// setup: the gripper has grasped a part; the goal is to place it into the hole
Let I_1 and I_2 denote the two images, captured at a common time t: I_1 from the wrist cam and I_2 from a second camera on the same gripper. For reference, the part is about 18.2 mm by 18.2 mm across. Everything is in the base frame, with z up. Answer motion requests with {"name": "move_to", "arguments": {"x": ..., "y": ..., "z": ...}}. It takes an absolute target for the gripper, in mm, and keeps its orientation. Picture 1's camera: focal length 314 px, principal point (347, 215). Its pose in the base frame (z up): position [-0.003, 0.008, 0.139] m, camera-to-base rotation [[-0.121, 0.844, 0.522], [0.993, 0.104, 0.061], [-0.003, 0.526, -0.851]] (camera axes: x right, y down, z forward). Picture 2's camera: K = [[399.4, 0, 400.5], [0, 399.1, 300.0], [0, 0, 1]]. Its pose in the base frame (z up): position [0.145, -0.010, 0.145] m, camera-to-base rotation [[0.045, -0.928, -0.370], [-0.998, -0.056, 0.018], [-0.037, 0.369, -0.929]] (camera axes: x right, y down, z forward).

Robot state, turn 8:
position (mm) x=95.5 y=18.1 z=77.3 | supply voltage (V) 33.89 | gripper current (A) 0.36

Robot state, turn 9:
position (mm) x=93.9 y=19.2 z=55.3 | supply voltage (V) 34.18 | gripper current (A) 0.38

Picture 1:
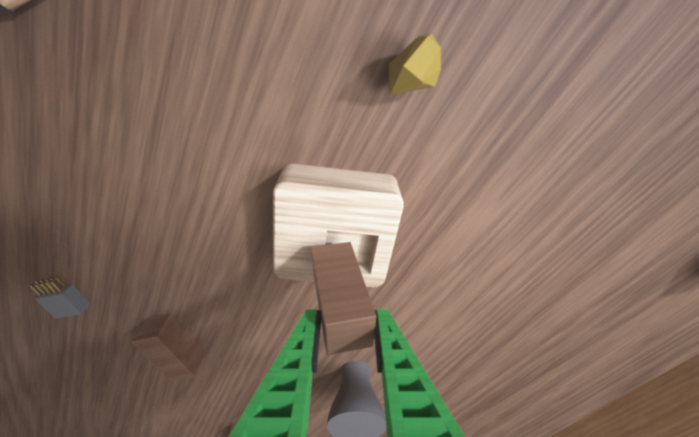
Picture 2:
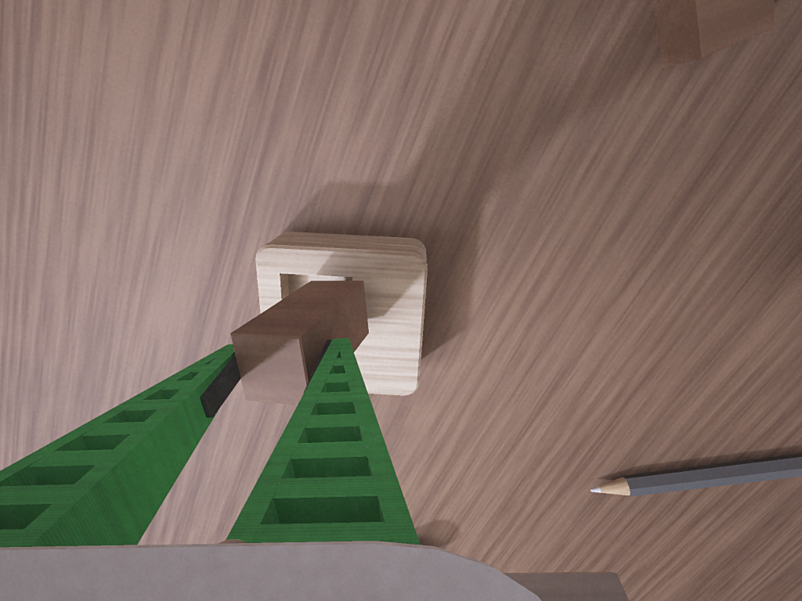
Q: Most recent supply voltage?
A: 34.18 V
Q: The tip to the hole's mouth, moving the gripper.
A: {"name": "move_to", "arguments": {"x": 91.5, "y": 27.7, "z": 53.0}}
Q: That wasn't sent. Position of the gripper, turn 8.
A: x=95.5 y=18.1 z=77.3
